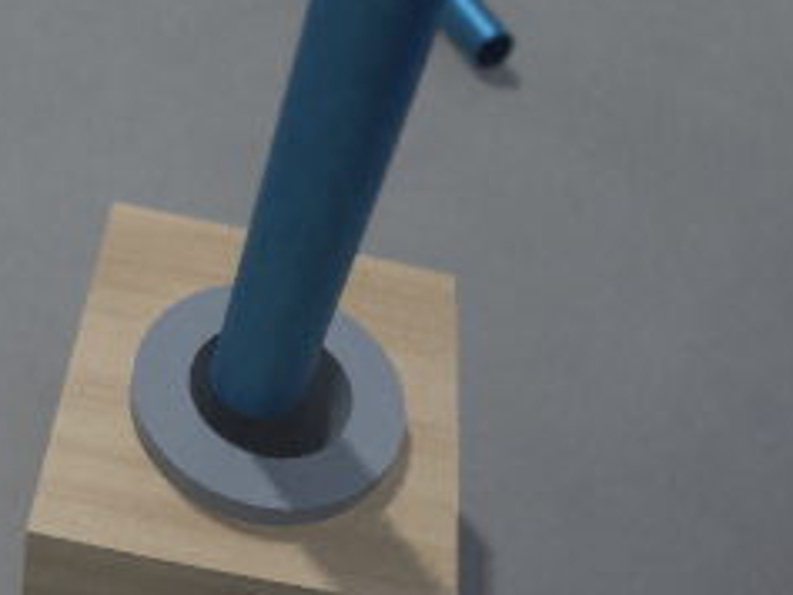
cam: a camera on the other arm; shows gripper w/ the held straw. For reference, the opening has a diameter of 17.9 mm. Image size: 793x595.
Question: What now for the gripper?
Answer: It's lined up and straight, so guide it straight in.

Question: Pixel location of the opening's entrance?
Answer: (272, 388)

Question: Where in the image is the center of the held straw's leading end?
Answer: (258, 377)

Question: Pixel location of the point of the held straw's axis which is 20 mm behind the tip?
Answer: (300, 245)

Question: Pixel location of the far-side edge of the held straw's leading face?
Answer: (270, 343)

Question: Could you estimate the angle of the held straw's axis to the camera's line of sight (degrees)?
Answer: 39.1 degrees

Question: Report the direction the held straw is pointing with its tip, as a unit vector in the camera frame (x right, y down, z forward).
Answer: [-0.15, 0.64, 0.76]

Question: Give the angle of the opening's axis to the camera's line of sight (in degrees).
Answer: 38.9 degrees

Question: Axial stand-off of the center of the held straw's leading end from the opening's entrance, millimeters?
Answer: 3 mm

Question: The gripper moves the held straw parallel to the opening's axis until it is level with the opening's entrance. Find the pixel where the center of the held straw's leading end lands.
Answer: (253, 392)

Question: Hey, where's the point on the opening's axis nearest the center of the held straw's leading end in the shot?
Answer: (277, 374)
